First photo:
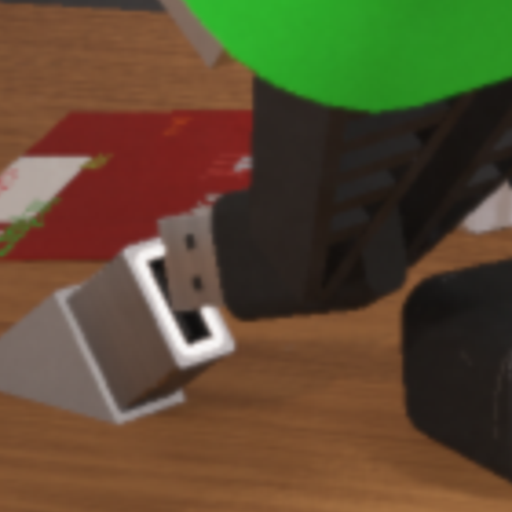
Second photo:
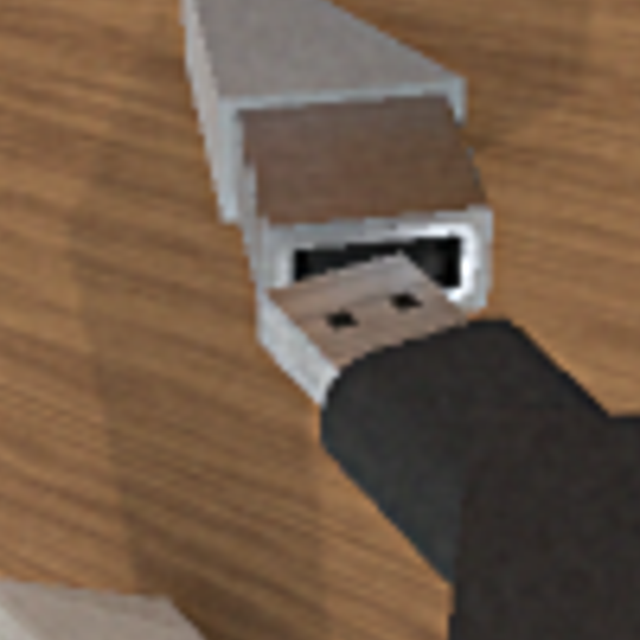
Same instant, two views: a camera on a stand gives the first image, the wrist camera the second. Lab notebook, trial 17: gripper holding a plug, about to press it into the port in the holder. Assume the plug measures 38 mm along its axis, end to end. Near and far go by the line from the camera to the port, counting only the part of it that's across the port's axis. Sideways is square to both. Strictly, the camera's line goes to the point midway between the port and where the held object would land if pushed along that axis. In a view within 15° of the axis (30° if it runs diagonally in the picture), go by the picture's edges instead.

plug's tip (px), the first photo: [177, 263]
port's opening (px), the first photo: [179, 299]
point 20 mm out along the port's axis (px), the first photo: [261, 234]
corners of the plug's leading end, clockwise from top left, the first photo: [156, 219], [182, 214], [197, 307], [171, 312]
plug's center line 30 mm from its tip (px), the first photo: [339, 244]
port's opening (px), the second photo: [377, 269]
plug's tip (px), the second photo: [330, 295]
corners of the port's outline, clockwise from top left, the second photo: [291, 249], [463, 233], [460, 289], [292, 306]
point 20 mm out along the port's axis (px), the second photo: [431, 450]
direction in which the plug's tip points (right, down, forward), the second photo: [-0.57, -0.56, 0.60]
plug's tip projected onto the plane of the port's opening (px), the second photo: [324, 273]
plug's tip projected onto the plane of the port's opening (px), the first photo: [166, 271]

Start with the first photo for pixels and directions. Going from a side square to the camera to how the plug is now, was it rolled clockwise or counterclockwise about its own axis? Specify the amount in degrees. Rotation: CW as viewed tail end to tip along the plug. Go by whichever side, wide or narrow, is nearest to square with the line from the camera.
counterclockwise, 4°

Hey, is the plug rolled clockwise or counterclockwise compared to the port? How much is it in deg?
clockwise, 4°

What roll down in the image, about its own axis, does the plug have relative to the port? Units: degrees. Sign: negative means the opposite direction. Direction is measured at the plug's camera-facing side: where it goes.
-4

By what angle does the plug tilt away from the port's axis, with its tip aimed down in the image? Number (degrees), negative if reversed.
-21

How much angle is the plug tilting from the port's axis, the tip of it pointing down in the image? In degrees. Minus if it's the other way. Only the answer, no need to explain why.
-21

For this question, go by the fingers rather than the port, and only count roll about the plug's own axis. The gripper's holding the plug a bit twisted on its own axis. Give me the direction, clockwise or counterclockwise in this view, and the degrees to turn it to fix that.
Counterclockwise, 5°

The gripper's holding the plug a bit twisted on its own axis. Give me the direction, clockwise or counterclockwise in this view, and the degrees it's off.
Clockwise, 5°

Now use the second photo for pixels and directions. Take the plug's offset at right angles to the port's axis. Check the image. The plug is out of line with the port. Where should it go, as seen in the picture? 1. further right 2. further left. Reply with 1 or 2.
1

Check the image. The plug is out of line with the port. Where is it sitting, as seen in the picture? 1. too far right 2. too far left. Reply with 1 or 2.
2
